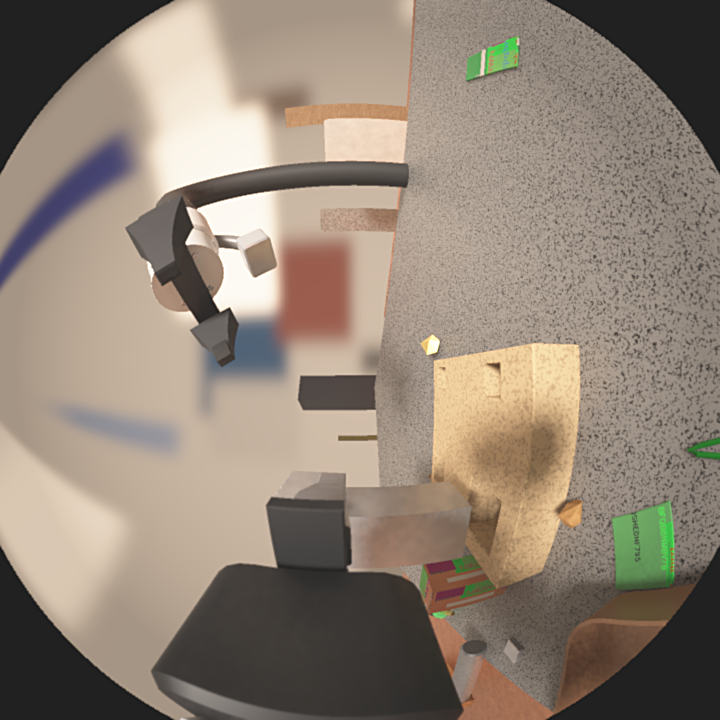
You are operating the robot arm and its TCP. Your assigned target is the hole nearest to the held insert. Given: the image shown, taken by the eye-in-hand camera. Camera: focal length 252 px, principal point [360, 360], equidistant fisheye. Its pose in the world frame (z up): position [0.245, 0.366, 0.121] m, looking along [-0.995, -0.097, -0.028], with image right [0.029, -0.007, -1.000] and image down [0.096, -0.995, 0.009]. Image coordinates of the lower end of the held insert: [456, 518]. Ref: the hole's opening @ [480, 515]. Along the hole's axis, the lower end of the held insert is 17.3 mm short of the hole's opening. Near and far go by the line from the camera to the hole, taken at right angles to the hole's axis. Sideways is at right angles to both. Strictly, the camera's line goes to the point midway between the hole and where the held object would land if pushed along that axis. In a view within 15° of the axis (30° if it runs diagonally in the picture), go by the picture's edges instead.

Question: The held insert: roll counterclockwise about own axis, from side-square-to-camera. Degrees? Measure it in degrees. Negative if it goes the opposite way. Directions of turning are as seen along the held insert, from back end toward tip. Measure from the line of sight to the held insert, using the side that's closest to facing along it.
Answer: -34
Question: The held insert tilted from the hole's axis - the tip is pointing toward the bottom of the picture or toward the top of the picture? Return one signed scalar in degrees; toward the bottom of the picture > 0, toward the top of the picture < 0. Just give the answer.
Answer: 1
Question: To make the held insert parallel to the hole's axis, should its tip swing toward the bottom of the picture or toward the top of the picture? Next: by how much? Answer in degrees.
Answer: Up, 1°
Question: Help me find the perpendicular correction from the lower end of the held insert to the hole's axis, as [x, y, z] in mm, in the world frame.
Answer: [2.3, 0.2, 0.0]
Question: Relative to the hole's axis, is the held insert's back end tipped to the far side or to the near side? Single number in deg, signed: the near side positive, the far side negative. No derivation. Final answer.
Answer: -1
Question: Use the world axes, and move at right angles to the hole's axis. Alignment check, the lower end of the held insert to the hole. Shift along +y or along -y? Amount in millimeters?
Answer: +y, 0.2 mm
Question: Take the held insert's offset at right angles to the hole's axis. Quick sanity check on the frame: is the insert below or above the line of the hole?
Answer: Above
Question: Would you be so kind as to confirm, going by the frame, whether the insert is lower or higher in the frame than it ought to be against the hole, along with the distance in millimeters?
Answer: Higher, 1.4 mm
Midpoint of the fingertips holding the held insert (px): [335, 520]
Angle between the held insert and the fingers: 92°
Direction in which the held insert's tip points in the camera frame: [1.00, -0.01, 0.00]
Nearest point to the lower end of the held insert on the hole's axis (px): [457, 520]
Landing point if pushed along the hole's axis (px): [479, 513]
